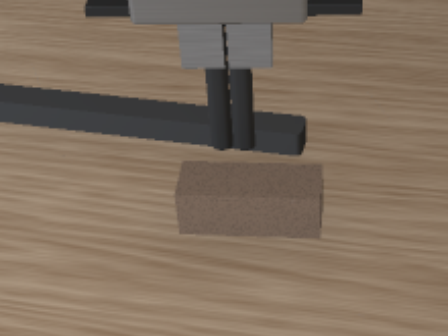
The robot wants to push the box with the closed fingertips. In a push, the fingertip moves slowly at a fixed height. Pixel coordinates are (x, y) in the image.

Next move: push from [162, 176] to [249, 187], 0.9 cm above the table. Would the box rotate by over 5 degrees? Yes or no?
No
